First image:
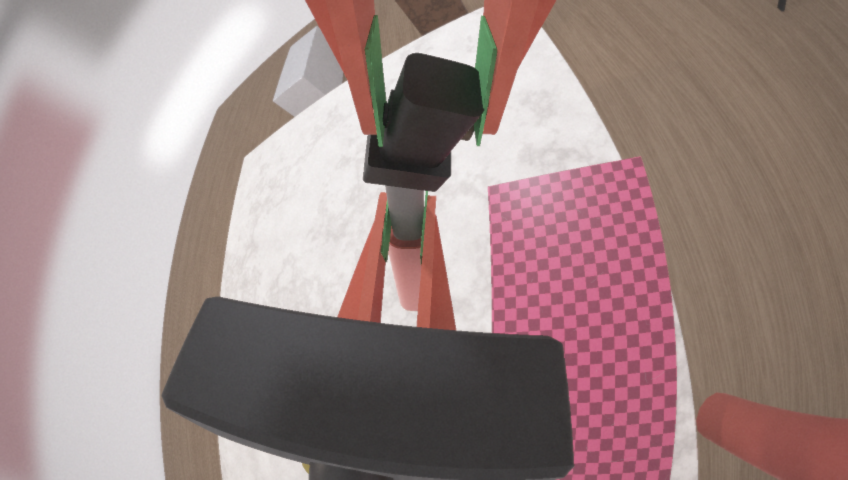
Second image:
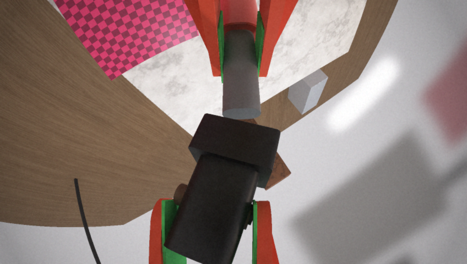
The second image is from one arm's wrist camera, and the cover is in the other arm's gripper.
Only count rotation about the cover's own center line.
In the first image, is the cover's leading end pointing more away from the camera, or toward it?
away

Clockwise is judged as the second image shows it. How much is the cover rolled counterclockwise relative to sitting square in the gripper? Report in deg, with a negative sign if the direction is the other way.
-2.2
